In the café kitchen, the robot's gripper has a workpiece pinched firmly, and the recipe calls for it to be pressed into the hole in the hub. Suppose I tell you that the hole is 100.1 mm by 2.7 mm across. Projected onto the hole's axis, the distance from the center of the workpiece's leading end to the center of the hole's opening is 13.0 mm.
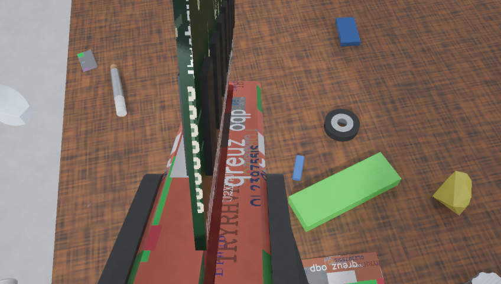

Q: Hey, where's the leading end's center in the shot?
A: x=222, y=107
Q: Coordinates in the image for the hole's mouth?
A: x=222, y=152
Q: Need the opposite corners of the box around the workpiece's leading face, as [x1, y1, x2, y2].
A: [197, 51, 232, 238]
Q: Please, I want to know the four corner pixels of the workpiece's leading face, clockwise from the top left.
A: x=228, y=51, x=232, y=51, x=208, y=238, x=197, y=238
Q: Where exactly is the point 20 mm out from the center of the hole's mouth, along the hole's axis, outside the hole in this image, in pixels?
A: x=219, y=80
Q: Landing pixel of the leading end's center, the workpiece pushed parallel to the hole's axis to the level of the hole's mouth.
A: x=224, y=152
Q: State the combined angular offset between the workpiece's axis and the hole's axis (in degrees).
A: 0°
